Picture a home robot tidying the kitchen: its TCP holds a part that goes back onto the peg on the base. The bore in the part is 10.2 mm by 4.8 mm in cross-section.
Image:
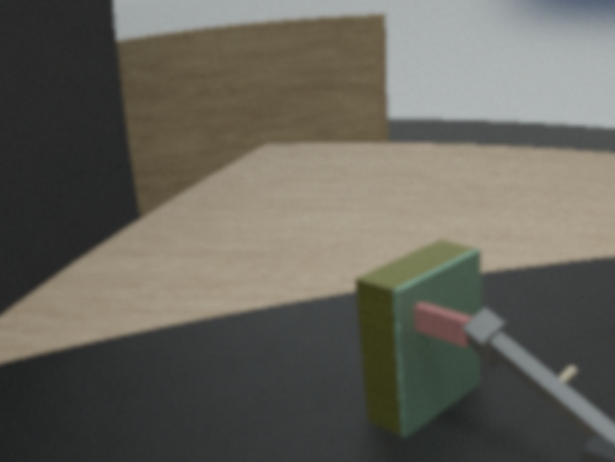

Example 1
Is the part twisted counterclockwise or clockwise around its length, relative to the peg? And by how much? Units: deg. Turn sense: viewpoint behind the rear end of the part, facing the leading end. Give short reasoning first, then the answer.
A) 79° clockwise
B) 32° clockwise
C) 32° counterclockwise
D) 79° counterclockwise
Across its leading end, its midline runs from (468, 340) to (490, 319)
Matched to the peg, that would run from (467, 334) to (490, 325)
So it's rolled about 32° counterclockwise
Answer: C
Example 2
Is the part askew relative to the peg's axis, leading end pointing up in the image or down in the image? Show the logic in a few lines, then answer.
Leading end at (479, 330)
50 mm back along its center line: (581, 414)
If it were straight, that would be at (607, 371)
The difference has a component of 48.3 px down in the image
At about 3.15 px/mm, that's 48.3 / 3.15 = 15.3 mm
Its rear end leans asin(15.3 / 50) = 18° that way, so its leading end points up in the image
Answer: up
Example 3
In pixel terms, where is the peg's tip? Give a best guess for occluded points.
(469, 332)
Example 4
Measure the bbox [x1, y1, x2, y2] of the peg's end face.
[465, 317, 473, 346]
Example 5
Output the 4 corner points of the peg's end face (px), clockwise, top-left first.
(465, 322), (473, 317), (473, 342), (466, 346)
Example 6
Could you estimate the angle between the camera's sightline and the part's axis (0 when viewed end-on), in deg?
57°
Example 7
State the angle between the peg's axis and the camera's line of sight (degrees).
58°
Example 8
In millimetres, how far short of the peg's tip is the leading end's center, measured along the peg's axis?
3.7 mm
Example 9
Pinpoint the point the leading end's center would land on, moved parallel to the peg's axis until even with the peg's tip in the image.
(470, 327)
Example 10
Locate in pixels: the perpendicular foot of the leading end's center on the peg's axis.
(478, 335)
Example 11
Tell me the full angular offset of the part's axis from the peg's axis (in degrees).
18°
